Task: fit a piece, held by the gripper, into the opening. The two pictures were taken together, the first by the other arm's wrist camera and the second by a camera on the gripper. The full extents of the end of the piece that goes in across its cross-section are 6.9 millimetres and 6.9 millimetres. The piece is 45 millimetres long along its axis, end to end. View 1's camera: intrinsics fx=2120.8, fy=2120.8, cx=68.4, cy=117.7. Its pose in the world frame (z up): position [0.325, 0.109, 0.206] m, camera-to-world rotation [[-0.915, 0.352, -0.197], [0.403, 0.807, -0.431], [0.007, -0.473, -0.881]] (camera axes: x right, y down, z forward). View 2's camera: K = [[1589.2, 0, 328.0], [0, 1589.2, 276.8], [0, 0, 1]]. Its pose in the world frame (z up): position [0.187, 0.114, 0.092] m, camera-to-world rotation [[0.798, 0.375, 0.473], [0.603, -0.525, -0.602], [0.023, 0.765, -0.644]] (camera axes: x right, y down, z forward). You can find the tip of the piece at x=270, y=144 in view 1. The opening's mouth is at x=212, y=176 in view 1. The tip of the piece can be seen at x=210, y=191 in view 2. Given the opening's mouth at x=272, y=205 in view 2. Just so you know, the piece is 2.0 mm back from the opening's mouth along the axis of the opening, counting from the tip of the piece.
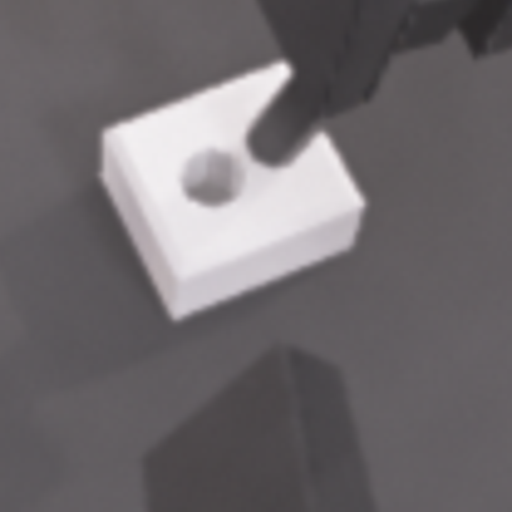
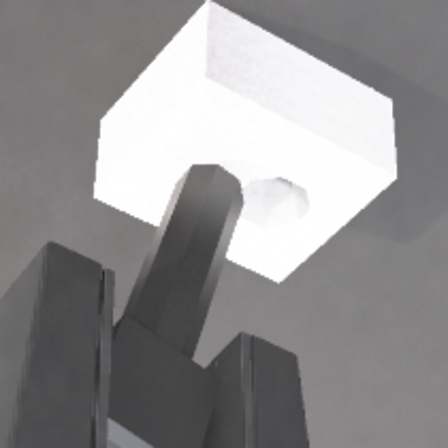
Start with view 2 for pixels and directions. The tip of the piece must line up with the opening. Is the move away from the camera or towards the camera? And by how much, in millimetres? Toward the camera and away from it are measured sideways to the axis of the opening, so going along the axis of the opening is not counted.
4.1 mm away

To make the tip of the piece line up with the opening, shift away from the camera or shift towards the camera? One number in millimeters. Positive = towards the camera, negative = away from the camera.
-4.1

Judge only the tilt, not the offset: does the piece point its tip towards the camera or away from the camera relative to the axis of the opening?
away

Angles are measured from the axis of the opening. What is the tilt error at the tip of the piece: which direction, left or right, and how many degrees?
Right, 10°

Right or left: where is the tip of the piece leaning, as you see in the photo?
right
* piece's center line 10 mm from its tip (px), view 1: x=302, y=106
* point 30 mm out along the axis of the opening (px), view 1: x=230, y=53
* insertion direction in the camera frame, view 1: [-0.01, 0.47, 0.88]
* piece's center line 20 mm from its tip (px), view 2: x=169, y=302
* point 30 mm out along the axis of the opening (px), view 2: x=272, y=433
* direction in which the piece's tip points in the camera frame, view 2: [0.13, -0.57, 0.81]
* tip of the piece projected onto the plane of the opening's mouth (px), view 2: x=211, y=177
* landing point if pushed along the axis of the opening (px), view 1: x=268, y=152

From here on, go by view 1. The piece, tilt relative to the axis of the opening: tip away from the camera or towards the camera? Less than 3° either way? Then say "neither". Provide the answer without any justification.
towards

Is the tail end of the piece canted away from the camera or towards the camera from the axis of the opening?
away

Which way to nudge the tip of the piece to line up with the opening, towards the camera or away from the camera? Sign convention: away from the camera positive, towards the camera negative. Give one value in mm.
-4.7

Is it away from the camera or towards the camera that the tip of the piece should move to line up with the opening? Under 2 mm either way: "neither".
towards
